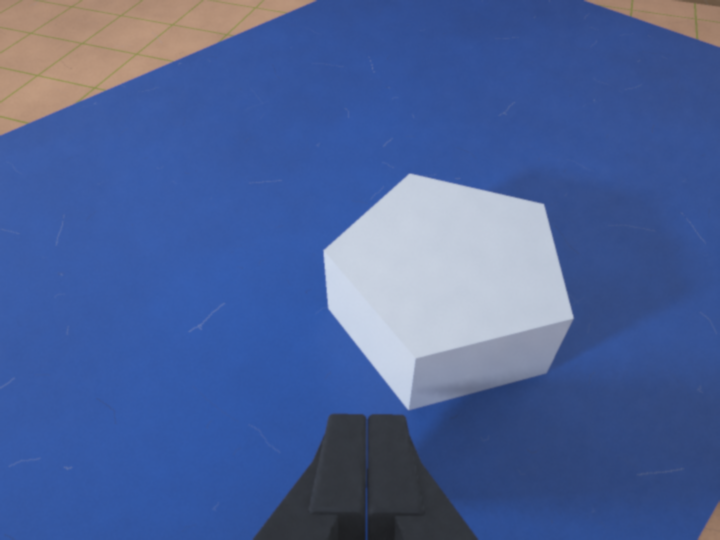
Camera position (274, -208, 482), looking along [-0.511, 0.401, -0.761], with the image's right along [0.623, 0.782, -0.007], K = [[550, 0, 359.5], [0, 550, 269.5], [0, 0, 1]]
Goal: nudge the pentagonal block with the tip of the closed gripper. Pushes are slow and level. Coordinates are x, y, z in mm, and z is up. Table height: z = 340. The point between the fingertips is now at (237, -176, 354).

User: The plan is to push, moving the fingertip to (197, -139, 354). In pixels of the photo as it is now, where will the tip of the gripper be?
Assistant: (380, 284)

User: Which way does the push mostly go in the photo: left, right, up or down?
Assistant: up

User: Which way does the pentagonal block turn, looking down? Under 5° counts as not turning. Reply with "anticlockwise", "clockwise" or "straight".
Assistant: clockwise

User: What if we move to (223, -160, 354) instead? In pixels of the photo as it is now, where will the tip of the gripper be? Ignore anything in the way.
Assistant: (380, 385)

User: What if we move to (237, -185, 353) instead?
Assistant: (338, 489)

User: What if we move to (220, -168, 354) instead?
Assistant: (351, 394)

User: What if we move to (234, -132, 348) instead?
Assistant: (487, 367)
